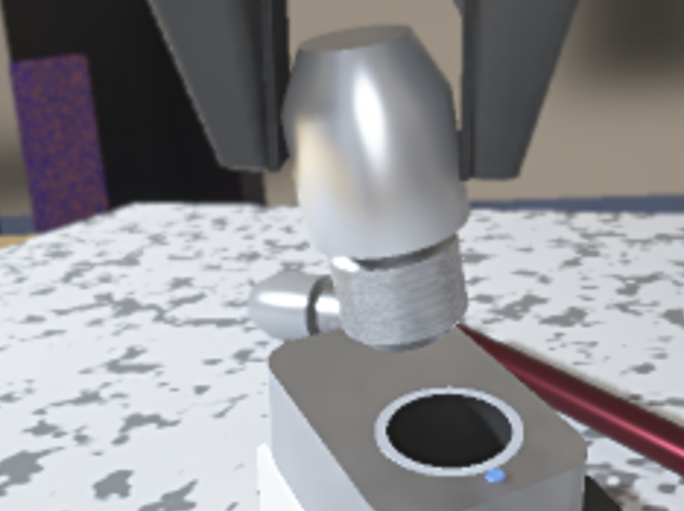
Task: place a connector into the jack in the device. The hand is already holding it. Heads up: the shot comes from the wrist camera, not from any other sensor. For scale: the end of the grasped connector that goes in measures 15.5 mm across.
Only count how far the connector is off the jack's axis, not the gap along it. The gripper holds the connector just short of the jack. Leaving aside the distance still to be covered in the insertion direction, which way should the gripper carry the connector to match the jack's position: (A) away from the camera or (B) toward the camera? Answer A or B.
B

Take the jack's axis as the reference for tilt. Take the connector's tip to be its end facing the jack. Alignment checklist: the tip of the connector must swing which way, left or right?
left

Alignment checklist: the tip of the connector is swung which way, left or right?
right

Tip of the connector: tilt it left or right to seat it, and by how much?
Left by 9°

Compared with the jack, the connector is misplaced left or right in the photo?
Left

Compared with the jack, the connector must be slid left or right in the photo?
Right
